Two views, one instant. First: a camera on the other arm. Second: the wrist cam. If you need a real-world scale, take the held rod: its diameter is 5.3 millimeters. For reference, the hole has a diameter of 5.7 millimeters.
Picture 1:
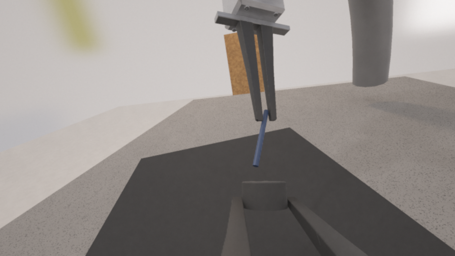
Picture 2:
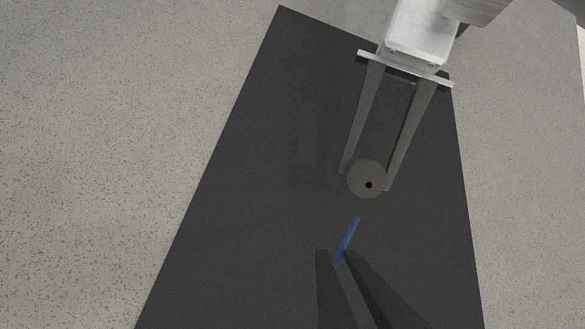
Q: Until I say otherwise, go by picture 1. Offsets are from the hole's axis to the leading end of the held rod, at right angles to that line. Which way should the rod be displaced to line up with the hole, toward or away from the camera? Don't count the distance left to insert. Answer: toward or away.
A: toward
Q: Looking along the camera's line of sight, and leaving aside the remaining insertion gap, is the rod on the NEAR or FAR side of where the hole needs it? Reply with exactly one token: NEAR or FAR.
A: FAR
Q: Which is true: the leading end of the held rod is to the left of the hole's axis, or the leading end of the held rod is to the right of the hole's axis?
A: left
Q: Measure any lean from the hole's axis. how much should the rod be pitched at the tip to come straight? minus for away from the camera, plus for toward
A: -18°
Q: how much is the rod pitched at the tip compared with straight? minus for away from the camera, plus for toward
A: +18°
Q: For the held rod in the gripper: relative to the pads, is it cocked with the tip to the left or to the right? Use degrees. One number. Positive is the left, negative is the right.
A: 26
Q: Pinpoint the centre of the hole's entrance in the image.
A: (258, 181)
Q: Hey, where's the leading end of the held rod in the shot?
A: (255, 166)
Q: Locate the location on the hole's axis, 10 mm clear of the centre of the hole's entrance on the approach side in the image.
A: (257, 167)
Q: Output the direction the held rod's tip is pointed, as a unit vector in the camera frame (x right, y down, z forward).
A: [-0.24, 0.84, -0.48]
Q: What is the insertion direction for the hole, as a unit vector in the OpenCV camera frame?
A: [0.01, 0.97, -0.24]
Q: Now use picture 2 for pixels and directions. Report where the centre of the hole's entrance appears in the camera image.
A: (368, 185)
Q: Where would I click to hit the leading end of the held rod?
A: (356, 219)
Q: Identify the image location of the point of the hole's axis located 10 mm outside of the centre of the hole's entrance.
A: (371, 187)
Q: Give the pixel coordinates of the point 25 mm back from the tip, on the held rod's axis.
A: (347, 234)
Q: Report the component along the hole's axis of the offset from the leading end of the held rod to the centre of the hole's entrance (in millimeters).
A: 12
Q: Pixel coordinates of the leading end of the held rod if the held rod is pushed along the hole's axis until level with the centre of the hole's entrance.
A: (353, 214)
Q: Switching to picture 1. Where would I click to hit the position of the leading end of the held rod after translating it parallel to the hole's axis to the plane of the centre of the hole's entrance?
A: (256, 180)
